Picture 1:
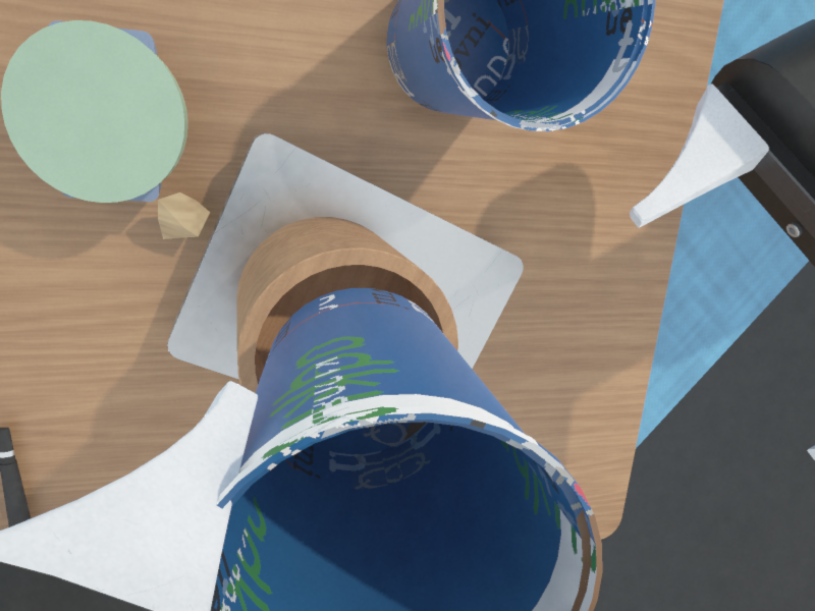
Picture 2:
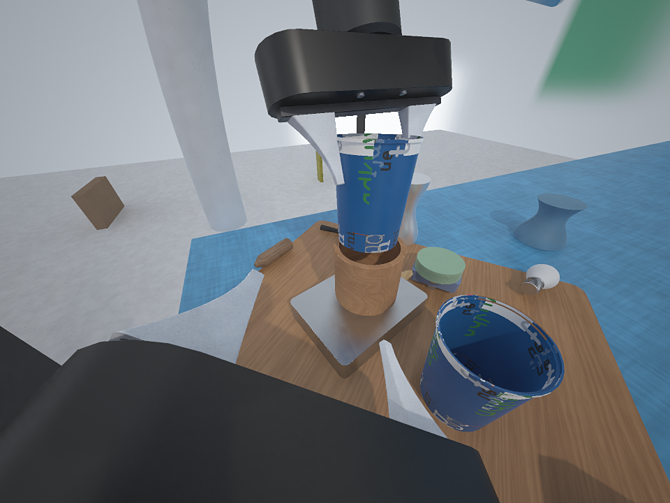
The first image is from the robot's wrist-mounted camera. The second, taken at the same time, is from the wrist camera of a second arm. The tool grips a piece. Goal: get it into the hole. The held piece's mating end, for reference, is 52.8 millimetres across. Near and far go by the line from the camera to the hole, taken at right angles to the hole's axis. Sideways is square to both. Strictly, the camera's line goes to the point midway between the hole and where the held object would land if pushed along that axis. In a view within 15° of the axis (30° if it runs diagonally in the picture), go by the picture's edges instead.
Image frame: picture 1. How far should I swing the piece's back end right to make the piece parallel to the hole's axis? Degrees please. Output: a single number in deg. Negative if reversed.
6.9
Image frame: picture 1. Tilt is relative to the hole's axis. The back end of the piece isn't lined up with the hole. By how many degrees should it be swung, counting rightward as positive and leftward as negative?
+6.9°
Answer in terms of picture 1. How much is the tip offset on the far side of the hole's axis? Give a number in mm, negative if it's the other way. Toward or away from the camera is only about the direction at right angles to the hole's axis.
3
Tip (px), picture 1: [359, 375]
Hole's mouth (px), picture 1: [353, 358]
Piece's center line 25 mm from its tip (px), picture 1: [367, 418]
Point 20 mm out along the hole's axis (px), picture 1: [367, 385]
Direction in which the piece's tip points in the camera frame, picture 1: [-0.14, -0.32, 0.94]
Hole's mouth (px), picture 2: [369, 245]
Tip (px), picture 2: [367, 238]
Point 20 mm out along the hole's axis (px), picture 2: [371, 226]
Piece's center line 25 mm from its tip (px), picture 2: [369, 212]
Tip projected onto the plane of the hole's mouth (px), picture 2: [366, 244]
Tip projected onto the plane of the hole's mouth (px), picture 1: [355, 366]
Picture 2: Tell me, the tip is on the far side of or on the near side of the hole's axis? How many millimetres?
0 mm
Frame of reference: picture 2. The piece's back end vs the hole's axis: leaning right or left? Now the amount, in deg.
0.5° right
